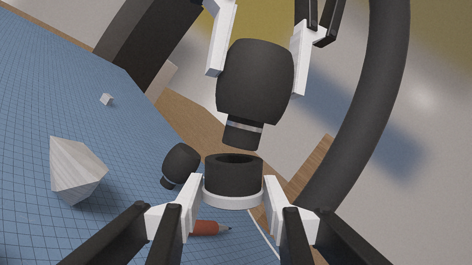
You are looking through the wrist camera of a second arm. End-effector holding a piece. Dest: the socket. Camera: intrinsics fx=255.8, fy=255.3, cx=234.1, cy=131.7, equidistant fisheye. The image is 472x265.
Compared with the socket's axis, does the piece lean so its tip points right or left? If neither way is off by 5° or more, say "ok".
left
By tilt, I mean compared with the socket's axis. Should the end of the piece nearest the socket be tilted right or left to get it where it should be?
right
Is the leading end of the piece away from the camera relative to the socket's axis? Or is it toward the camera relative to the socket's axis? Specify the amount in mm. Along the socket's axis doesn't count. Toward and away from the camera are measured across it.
Unclear from this view: probably between 11.0 mm toward and 1.0 mm away. A closer look or another angle would help.
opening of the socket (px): (234, 158)
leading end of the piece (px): (239, 146)
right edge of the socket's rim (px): (252, 159)
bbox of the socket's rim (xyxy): [215, 155, 252, 163]
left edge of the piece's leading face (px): (222, 142)
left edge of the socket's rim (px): (215, 158)
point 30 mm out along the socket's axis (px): (236, 104)
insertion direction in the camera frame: [-0.04, 0.99, 0.11]
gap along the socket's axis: 7.6 mm
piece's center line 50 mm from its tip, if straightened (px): (243, 54)
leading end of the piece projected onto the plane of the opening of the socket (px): (238, 160)
